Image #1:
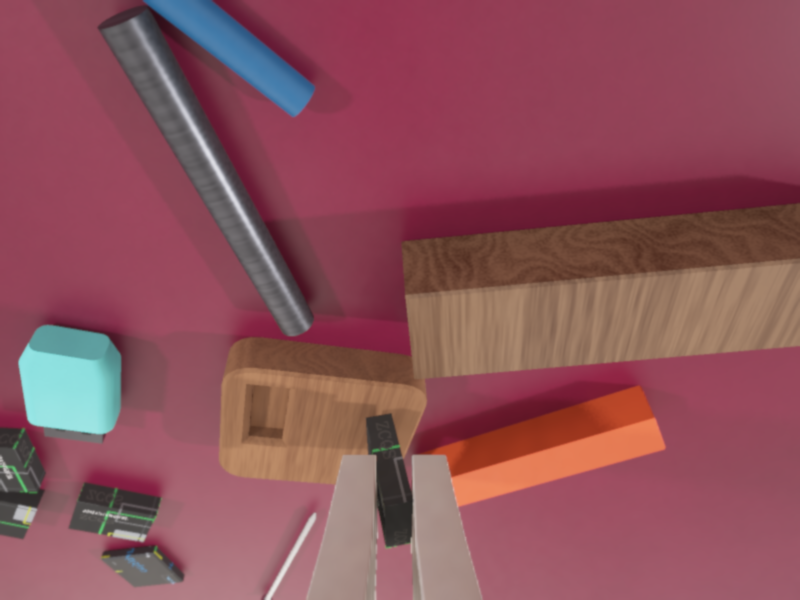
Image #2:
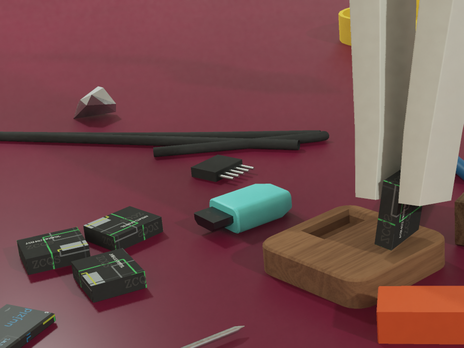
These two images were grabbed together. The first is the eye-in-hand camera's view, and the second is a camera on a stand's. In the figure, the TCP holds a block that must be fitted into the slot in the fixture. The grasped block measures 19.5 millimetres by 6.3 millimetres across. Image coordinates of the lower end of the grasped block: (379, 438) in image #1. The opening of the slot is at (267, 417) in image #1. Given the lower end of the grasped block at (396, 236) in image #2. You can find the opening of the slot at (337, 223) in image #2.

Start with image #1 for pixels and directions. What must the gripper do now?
Tilt the block's back end 9.6° to the left and 2.1° away from the viewer, pivoting on its leading end. Twist it 12.7° clockwise, as seen from its back end. Shift the block 27.9 mm to the left and 3.1 mm toward the viewer. Then push it straight in.
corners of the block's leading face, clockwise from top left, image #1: (365, 417), (391, 412), (392, 457), (368, 462)
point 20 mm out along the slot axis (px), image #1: (257, 492)
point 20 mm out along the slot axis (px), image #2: (334, 171)
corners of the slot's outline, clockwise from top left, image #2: (306, 230), (349, 211), (366, 217), (324, 236)
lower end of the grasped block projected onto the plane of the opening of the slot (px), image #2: (397, 244)
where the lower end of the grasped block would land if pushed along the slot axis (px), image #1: (379, 428)

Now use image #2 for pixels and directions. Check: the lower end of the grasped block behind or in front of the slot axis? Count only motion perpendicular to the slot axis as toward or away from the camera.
in front
